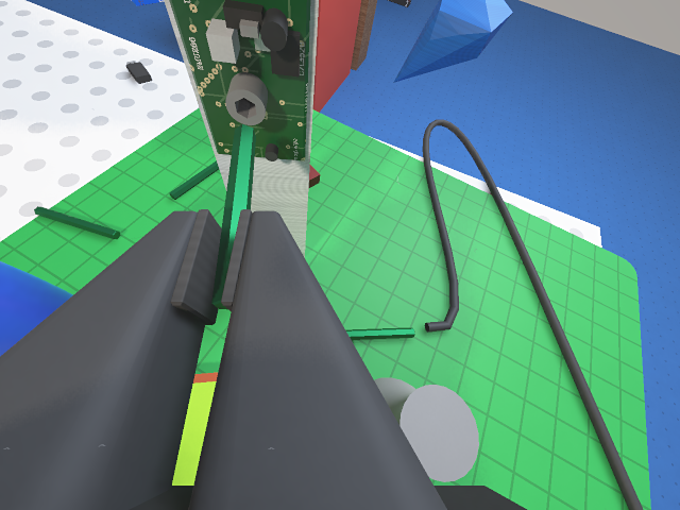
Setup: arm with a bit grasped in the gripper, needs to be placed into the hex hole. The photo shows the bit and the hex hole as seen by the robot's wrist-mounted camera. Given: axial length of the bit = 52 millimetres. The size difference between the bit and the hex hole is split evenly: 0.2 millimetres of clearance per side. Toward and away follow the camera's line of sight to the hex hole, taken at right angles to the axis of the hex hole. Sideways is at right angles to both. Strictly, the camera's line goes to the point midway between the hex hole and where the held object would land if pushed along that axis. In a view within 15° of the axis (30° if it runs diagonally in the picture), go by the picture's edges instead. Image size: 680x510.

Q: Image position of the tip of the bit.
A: (245, 132)

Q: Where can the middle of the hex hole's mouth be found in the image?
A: (245, 108)

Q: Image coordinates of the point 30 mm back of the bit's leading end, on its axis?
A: (236, 217)

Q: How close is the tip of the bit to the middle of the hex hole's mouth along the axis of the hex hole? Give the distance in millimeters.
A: 6 mm

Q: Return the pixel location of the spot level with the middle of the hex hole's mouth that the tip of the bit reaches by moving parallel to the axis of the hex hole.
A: (248, 120)

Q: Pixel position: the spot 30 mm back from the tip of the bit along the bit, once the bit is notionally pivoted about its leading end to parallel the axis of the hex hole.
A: (229, 217)

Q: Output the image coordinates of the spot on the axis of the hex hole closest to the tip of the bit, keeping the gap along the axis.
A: (243, 121)

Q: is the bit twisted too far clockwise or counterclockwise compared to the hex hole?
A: counterclockwise

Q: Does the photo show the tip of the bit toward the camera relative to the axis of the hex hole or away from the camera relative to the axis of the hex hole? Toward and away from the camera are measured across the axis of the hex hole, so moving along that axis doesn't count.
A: Away

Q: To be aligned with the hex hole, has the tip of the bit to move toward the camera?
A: Yes

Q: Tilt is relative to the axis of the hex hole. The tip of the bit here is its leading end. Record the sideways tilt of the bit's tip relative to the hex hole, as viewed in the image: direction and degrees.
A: Left, 3°

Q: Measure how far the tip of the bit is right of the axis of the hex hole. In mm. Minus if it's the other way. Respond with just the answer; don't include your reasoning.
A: 1

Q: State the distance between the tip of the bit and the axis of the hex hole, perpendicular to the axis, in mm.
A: 4 mm
